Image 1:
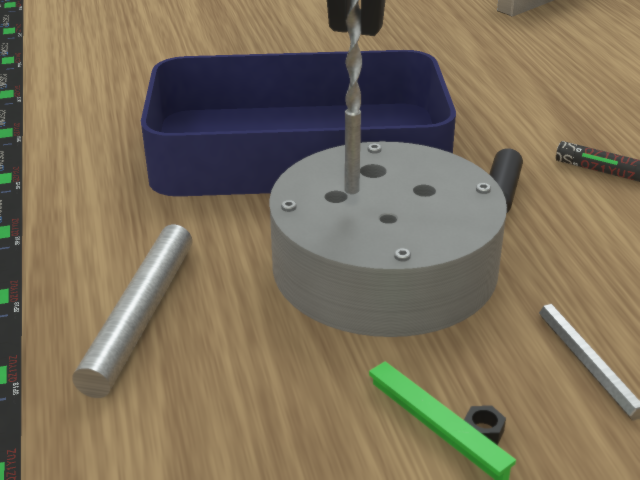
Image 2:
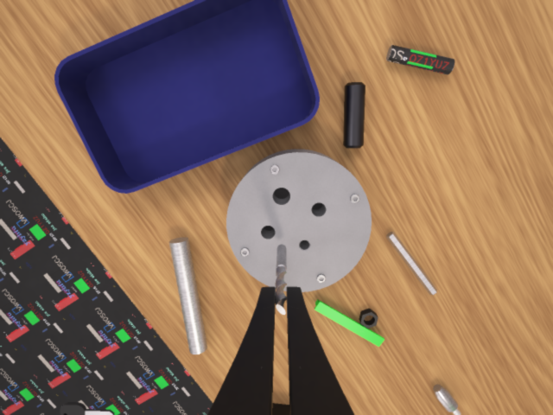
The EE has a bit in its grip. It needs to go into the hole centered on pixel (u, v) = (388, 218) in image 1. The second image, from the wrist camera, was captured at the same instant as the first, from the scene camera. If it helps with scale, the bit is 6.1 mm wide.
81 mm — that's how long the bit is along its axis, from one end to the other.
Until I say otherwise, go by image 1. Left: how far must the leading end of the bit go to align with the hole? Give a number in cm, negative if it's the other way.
-1.49

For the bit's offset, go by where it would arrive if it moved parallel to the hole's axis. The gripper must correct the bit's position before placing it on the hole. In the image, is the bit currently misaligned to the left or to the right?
To the left

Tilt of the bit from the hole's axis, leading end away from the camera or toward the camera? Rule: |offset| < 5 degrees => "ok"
ok

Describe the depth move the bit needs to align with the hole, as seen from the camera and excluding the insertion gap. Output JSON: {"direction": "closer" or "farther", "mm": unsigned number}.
{"direction": "closer", "mm": 5.0}
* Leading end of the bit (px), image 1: [352, 191]
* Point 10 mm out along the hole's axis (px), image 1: [389, 197]
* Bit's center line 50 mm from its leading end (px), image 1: [353, 77]
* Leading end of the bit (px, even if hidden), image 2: [281, 248]
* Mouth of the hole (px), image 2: [304, 245]
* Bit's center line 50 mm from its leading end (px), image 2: [281, 280]
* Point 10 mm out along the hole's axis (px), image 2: [305, 250]
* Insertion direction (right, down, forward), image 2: [0.01, -0.22, 0.97]
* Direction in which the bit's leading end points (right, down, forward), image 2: [0.01, -0.22, 0.97]
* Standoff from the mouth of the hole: 0.93 cm
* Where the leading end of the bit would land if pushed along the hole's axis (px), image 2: [281, 243]
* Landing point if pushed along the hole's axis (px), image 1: [351, 210]
